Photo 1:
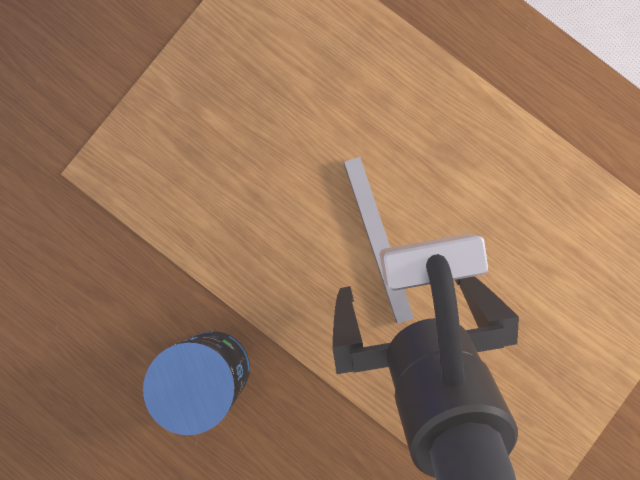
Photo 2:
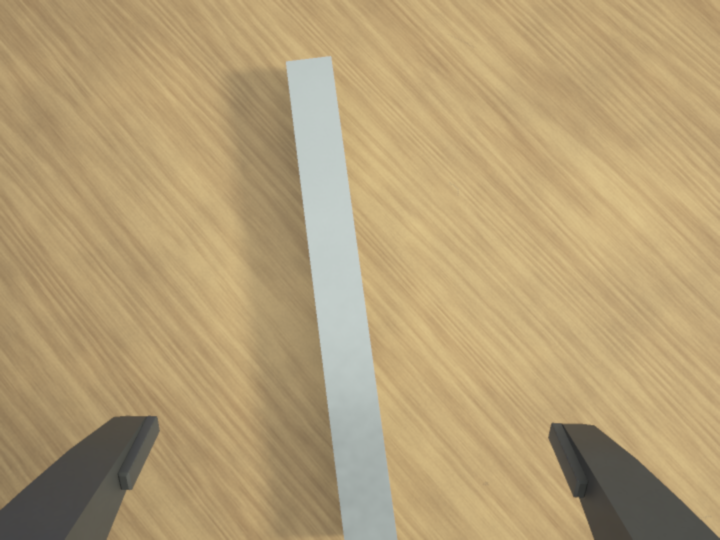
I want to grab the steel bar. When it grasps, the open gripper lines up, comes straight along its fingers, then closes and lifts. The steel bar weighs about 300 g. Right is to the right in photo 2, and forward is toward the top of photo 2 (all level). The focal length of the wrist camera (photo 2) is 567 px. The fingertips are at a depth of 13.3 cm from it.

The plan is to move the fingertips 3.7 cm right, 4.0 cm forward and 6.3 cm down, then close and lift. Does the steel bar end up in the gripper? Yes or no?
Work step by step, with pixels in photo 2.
Open fingertips: (329, 290) and (585, 295)
Their height above the table: 0.7 cm
Way in: a finger hits the steel bar at (322, 305).
Answer: No
